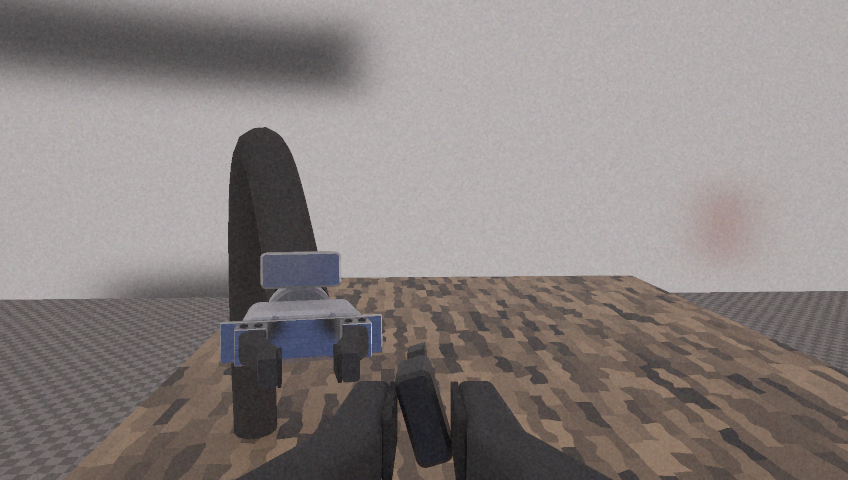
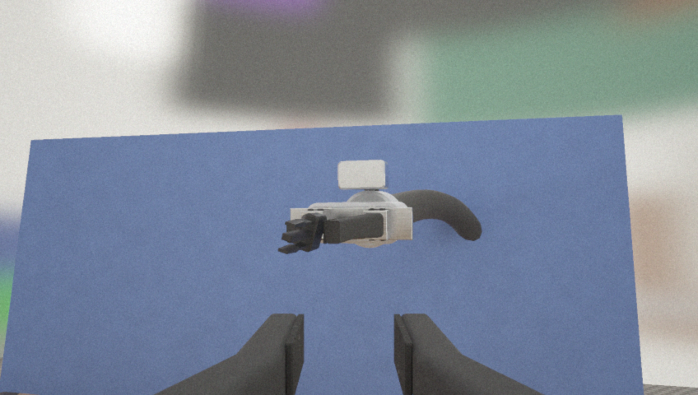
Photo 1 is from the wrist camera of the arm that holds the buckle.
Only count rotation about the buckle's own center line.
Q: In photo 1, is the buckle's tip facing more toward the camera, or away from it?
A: away

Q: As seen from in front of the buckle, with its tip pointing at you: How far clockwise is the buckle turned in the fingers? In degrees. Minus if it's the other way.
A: 16
